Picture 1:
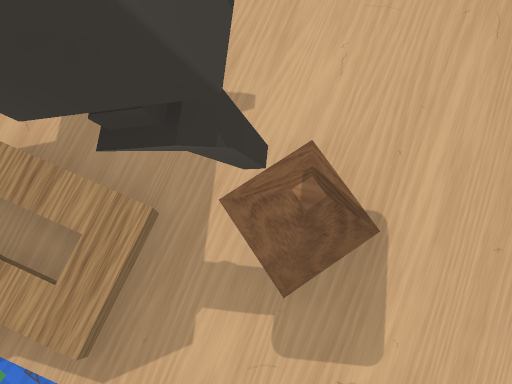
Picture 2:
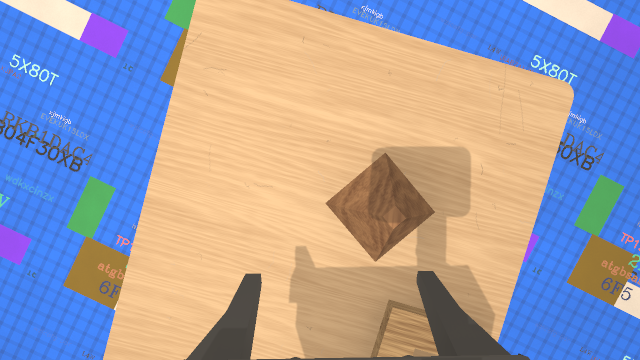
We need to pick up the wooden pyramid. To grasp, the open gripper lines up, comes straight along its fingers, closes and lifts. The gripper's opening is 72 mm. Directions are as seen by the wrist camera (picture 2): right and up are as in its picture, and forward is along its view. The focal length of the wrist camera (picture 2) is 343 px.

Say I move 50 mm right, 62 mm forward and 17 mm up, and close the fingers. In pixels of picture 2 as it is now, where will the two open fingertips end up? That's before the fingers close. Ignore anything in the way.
(355, 223) and (467, 222)

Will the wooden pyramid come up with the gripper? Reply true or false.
false

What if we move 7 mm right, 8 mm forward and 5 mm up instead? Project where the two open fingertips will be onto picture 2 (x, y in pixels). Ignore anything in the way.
(278, 262) and (426, 260)

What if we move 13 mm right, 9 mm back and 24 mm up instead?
(287, 228) and (452, 225)

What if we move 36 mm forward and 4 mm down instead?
(272, 266) and (398, 264)
